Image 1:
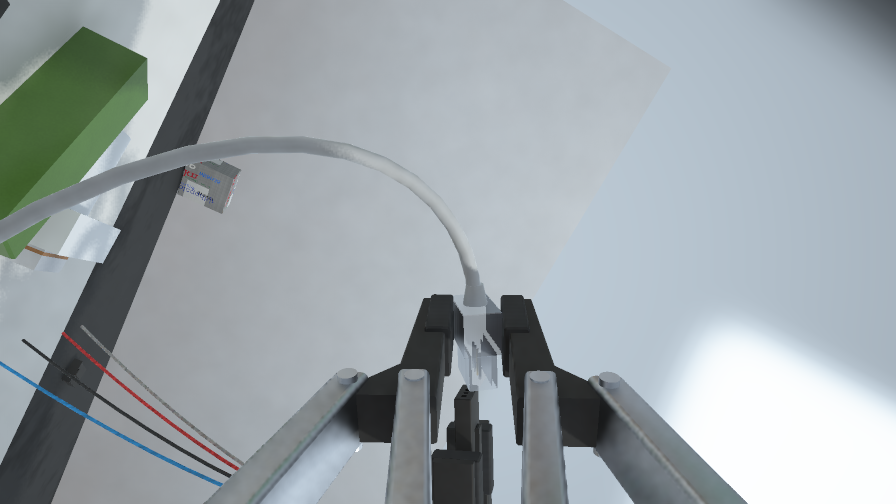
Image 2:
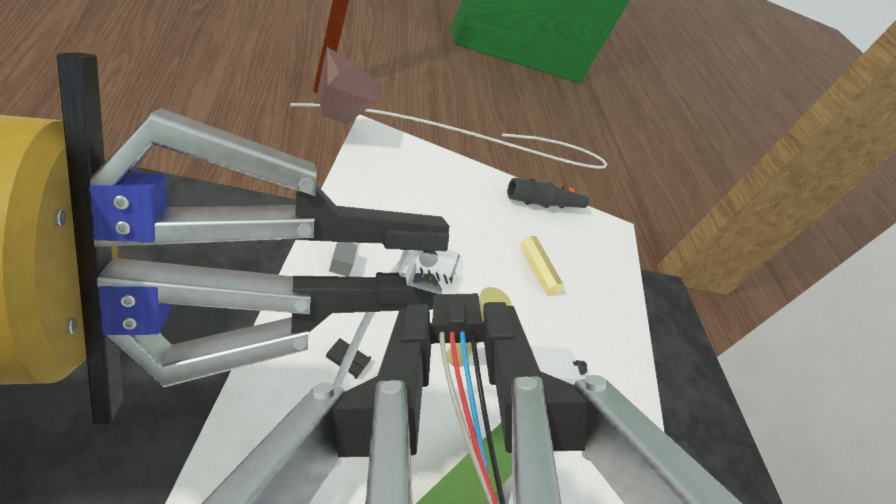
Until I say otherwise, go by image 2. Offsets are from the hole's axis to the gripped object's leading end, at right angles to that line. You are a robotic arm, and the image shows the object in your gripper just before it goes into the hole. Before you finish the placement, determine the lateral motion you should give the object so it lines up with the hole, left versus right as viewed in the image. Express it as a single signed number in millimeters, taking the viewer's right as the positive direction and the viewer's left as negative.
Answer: -4.6 mm
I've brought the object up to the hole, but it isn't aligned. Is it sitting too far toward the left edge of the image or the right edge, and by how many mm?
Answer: The right edge, 4.6 mm
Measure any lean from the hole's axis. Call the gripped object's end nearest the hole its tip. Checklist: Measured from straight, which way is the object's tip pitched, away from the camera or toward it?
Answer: The tip is pitched 3.3° away from the camera.
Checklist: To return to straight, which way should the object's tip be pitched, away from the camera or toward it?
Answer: The tip should be pitched 3.3° toward the camera.
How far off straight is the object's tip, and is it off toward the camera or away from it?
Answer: 3.3°, away from the camera
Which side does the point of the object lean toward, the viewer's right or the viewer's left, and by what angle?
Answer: The viewer's right, 7.1°
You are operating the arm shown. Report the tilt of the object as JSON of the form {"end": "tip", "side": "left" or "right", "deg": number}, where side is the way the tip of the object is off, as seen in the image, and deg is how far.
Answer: {"end": "tip", "side": "right", "deg": 7.1}
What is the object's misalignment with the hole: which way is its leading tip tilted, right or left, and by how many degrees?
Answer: Right, 7.1 degrees
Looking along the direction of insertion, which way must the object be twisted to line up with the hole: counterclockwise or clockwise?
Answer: clockwise
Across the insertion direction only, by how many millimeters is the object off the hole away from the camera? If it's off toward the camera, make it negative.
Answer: +5.9 mm
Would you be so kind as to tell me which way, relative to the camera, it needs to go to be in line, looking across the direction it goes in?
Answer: Toward the camera
